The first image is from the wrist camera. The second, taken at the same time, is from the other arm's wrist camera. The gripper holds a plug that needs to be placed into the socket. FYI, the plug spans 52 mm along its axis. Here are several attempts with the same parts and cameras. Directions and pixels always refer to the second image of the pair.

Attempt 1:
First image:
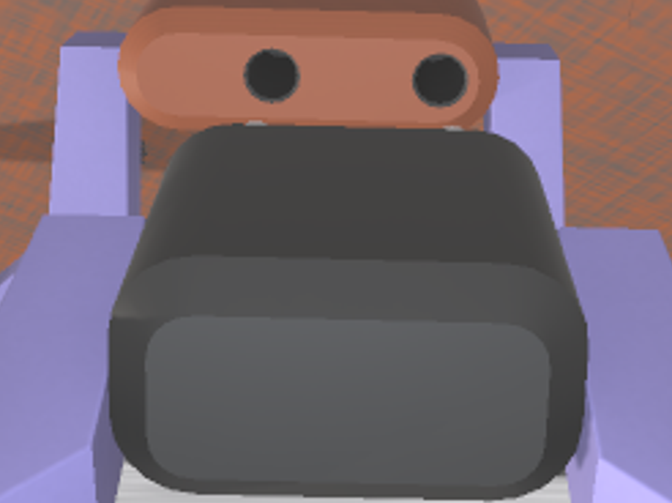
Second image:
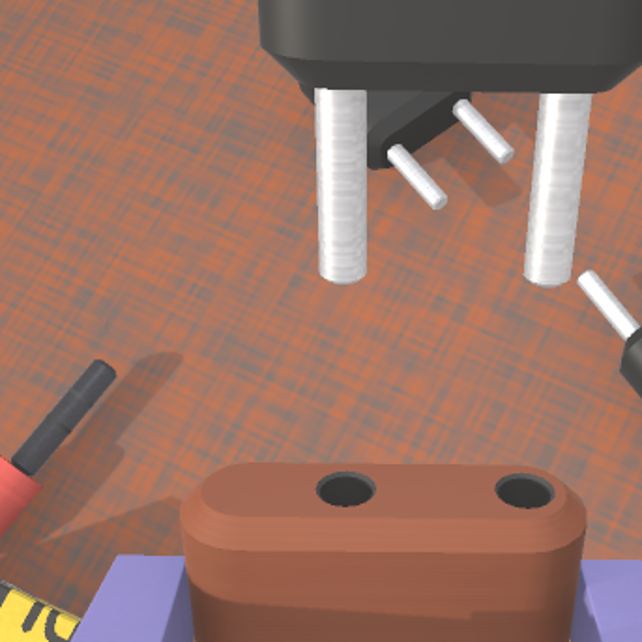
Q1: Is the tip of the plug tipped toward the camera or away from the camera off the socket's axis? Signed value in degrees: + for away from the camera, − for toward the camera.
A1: 0

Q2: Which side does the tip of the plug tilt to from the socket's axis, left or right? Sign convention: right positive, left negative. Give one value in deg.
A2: 0
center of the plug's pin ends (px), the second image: [444, 278]
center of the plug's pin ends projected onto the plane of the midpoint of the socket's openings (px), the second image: [435, 487]
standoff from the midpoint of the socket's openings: 24.1 mm

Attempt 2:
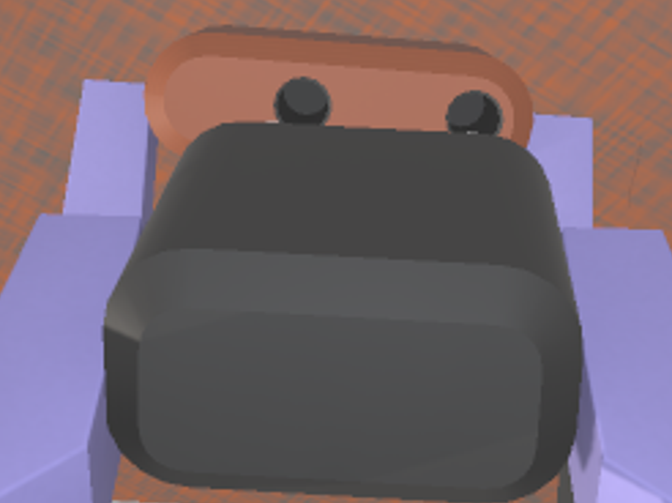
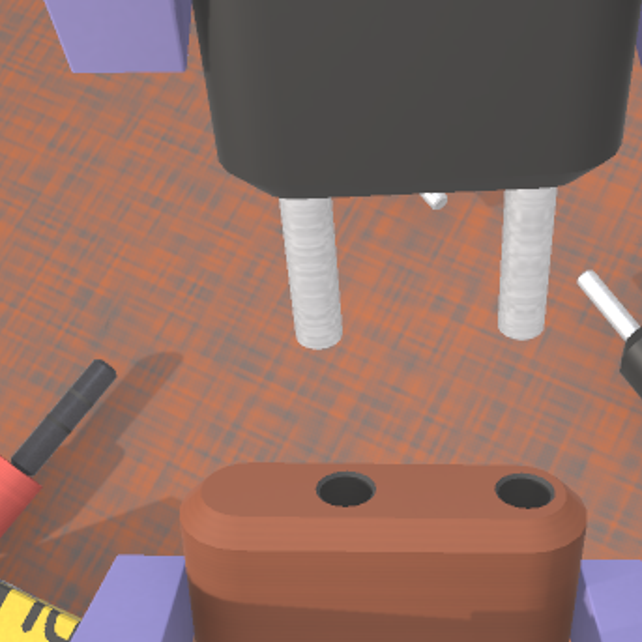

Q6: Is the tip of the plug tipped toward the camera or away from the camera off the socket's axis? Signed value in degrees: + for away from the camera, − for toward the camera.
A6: +12

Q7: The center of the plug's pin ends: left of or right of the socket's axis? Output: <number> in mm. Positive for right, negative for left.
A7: -2.1

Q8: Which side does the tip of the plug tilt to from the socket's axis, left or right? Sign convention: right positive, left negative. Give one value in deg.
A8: +2
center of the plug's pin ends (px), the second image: [420, 333]
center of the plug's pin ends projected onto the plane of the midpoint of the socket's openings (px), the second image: [415, 498]
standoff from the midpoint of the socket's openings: 19.3 mm

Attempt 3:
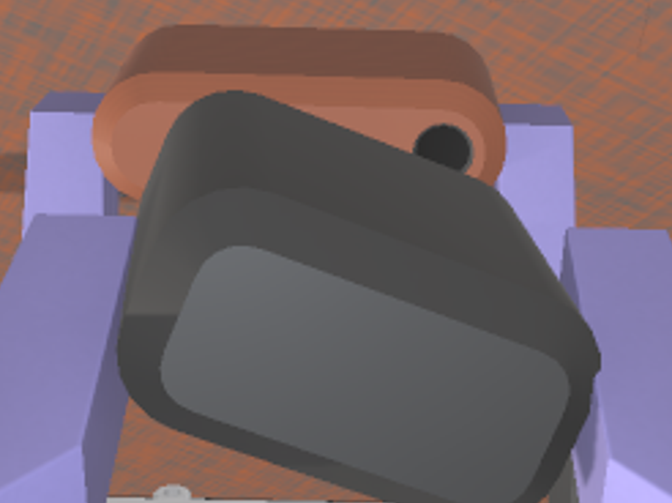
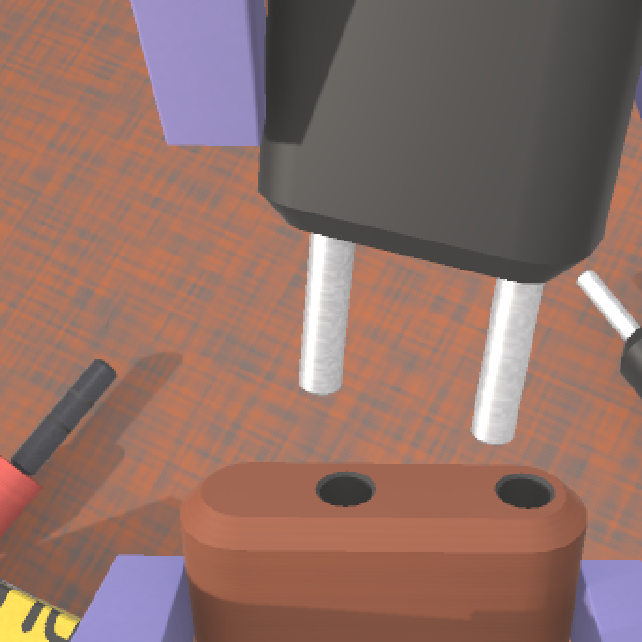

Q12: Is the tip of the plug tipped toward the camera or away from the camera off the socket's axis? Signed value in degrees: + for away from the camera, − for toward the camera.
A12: -4

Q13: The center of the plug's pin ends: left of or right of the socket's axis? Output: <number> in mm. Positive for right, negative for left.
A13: -3.6

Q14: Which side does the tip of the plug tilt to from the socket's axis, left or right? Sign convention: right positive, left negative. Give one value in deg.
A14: -6
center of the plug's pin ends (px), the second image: [403, 412]
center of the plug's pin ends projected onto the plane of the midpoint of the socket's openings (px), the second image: [402, 480]
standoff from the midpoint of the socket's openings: 8.6 mm

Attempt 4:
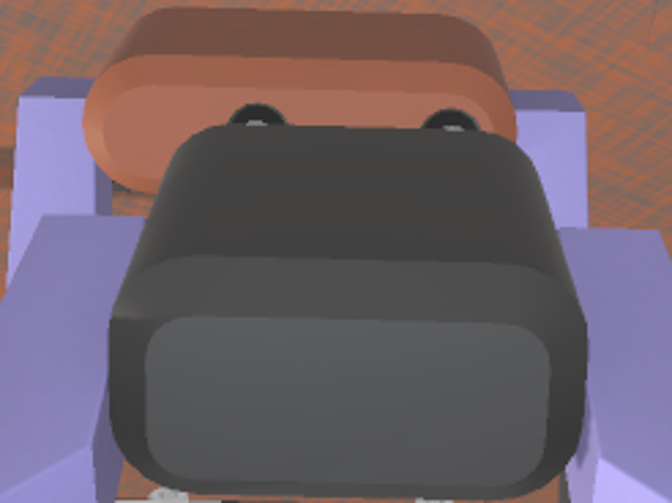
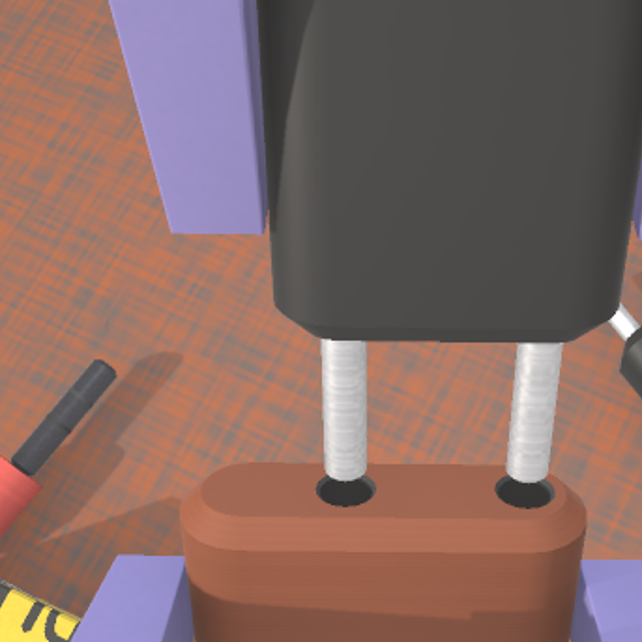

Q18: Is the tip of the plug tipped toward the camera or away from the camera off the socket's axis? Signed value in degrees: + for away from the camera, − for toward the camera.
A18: 0

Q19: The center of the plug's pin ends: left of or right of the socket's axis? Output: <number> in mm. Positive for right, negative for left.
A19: 0.0

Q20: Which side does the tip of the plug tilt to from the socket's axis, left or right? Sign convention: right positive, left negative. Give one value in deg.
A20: 0
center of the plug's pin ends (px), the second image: [436, 473]
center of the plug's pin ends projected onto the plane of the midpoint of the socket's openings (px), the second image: [435, 489]
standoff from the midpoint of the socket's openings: 2.1 mm

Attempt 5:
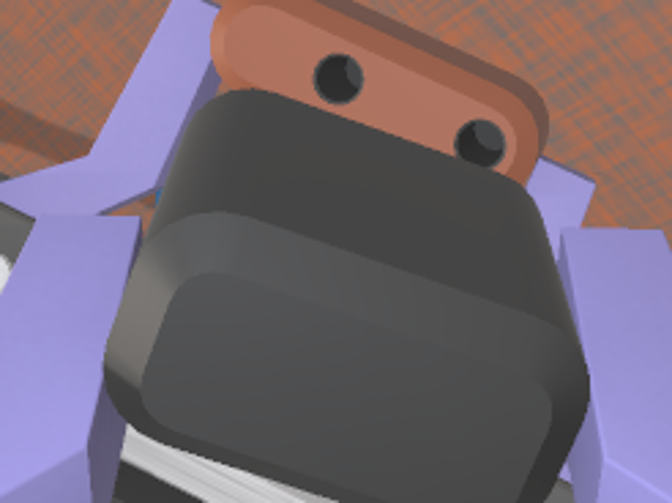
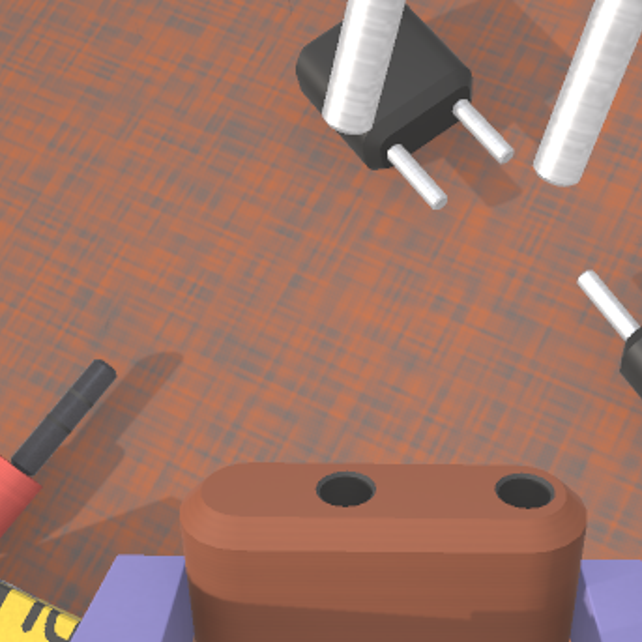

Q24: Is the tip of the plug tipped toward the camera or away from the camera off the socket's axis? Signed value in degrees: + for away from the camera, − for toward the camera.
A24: +6

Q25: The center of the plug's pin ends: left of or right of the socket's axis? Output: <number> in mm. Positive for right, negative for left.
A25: +0.1

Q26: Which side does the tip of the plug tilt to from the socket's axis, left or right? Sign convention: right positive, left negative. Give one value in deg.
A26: -15
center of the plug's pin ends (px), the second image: [452, 151]
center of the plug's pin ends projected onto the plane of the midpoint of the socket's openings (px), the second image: [436, 487]
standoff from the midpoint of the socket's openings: 36.0 mm

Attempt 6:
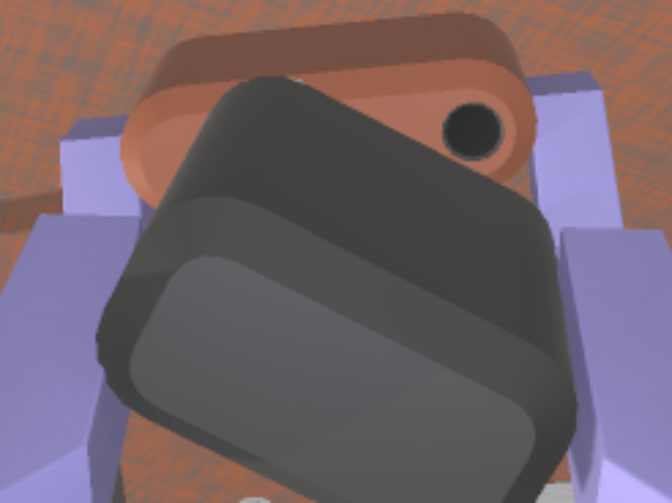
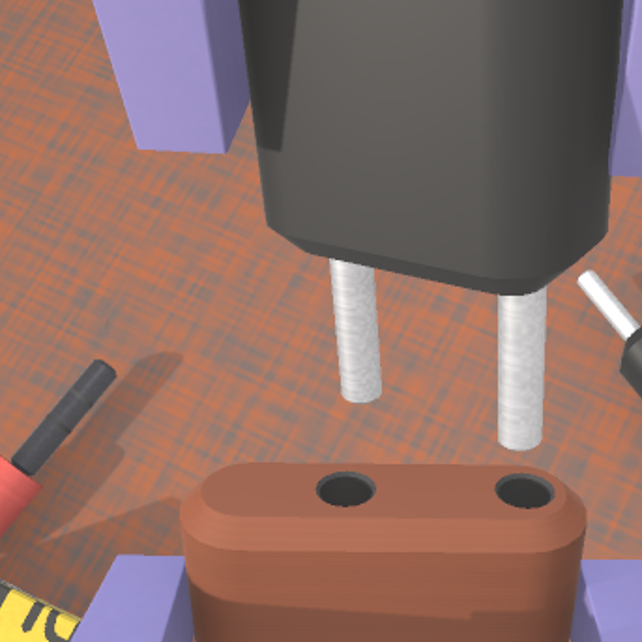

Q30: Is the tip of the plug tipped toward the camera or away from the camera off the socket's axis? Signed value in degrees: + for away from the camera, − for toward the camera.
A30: 0

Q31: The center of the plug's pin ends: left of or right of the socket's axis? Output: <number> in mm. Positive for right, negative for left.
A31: -0.1

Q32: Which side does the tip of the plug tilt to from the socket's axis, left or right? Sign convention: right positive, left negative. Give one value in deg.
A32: +4
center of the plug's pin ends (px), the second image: [437, 418]
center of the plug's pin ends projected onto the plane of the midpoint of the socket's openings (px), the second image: [435, 477]
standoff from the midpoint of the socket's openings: 7.5 mm
